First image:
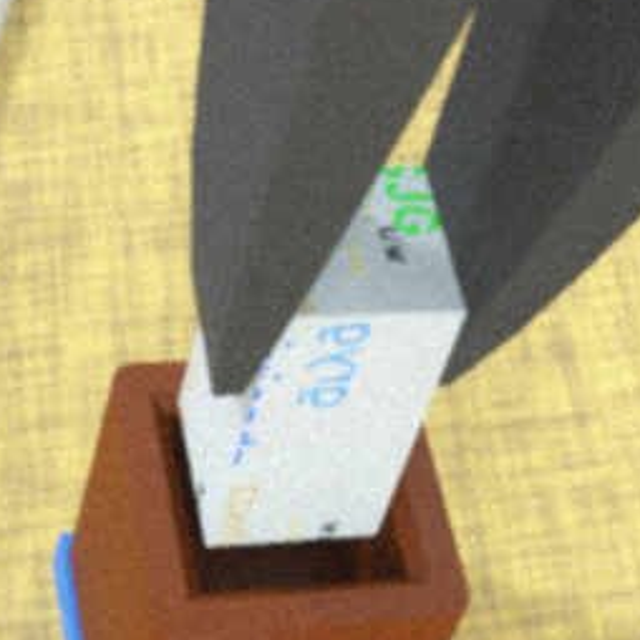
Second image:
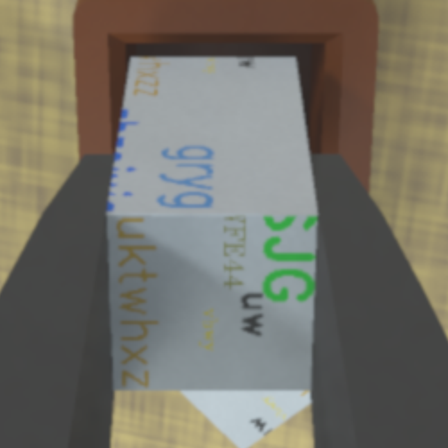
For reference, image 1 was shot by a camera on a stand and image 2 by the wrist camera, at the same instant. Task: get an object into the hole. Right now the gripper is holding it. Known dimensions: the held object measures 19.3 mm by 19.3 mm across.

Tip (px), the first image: (275,467)
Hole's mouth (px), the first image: (288,485)
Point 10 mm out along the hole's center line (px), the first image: (307,433)
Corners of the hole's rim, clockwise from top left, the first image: (168,403), (367,394), (412,569), (203,585)
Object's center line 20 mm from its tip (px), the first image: (312,360)
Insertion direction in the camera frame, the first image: [-0.25, 0.68, 0.69]
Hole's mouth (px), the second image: (225,140)
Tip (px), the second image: (213,132)
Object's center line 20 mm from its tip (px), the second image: (212,207)
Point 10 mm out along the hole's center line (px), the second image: (225,176)
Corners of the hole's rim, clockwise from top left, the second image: (124,48), (326,48), (319,227), (129,227)
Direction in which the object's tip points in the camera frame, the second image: [0.00, -0.45, 0.89]
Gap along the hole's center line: 1 mm
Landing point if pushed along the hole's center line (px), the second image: (213,128)
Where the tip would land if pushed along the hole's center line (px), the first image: (273,473)
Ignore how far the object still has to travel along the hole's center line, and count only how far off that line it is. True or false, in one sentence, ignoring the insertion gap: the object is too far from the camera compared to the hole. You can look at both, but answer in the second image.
False, it is not too far from the camera.
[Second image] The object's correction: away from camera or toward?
Away from the camera.
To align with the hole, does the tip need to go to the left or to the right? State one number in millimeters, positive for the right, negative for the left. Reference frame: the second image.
1
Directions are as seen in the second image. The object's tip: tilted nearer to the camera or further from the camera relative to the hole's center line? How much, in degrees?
0 degrees
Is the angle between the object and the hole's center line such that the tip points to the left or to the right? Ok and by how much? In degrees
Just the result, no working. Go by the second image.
0 degrees
